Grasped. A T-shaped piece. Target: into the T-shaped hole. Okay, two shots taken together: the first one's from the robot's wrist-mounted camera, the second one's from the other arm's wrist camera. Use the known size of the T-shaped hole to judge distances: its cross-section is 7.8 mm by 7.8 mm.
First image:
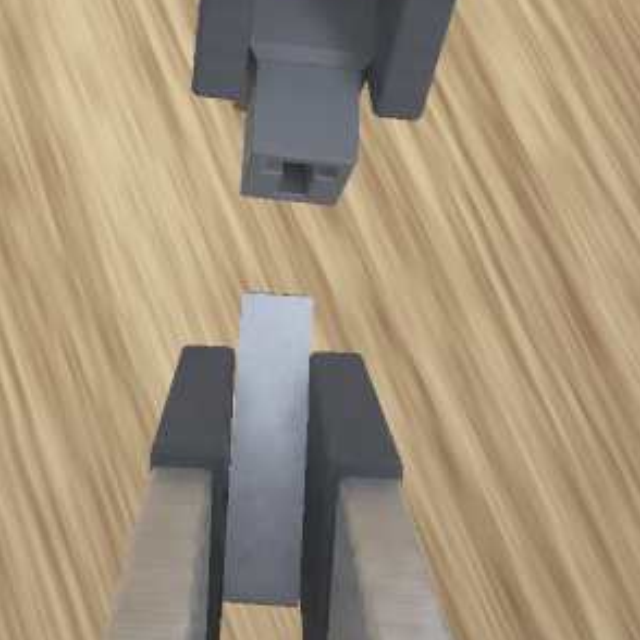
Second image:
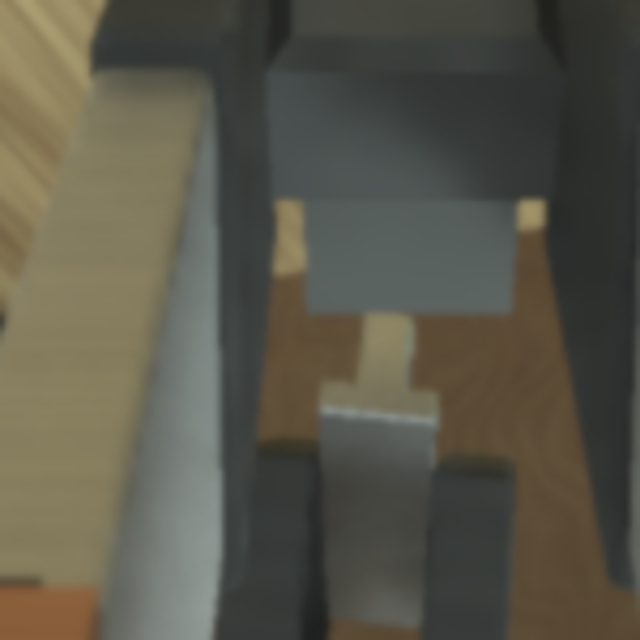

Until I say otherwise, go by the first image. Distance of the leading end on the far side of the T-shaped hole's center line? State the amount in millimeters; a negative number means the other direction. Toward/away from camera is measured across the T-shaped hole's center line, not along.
0.4
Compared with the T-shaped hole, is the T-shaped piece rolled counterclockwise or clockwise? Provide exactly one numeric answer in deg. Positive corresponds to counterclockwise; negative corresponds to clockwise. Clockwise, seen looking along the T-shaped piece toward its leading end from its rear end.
6.3
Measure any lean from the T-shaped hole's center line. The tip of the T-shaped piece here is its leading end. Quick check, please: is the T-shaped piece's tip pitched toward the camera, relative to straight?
Yes
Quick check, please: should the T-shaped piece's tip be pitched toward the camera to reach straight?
No
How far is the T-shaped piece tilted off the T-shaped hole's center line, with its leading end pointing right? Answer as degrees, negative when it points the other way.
0.2
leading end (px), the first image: (276, 303)
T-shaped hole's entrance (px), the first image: (296, 181)
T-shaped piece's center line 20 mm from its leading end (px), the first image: (265, 493)
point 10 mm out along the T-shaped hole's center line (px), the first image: (292, 263)
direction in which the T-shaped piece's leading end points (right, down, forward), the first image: [0.07, -0.94, 0.32]
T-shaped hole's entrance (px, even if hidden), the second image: (406, 233)
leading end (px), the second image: (382, 362)
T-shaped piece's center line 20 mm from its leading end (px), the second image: (382, 509)
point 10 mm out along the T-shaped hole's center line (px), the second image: (404, 331)
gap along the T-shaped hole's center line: 14.4 mm
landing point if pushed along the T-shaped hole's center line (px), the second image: (383, 224)
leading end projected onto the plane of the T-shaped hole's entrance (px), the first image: (283, 182)
